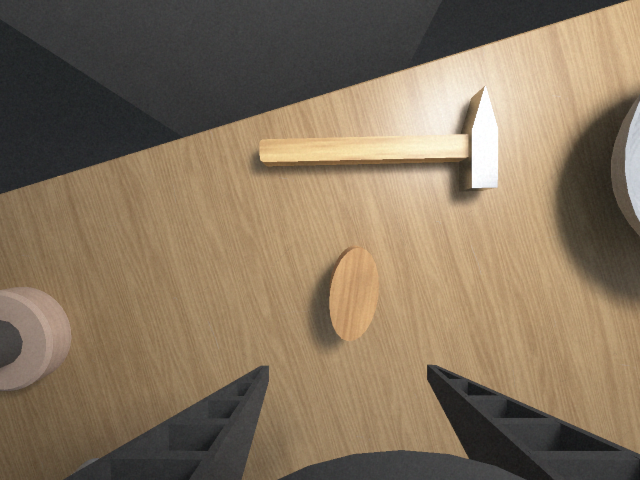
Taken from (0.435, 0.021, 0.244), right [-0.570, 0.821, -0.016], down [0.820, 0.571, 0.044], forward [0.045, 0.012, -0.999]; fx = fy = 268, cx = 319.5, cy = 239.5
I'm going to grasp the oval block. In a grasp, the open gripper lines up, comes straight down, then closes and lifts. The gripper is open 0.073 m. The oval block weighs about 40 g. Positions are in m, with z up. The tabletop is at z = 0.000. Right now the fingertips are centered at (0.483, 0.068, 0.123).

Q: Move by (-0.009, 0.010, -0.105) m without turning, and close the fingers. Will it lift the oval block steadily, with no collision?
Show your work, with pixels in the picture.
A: Open fingertips: (309, 304) and (395, 304)
Their height above the table: 0.018 m
Way in: clear.
The fingers overlap it by 0.010 m from their tips.
Width at the pads: 0.038 m
Once gripped, the pads press on it about 5° from head-on.
Weight: about 40 g
Center of mass: (352, 290), 0.011 m horizontally from the middle of where it's gripped
The pads can hold that.
Answer: Yes.

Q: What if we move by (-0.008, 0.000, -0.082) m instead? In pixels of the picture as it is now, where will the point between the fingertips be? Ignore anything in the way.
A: (344, 306)

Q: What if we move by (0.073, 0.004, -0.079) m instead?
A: (289, 395)

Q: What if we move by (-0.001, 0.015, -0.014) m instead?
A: (371, 372)

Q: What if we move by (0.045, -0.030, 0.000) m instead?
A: (239, 412)
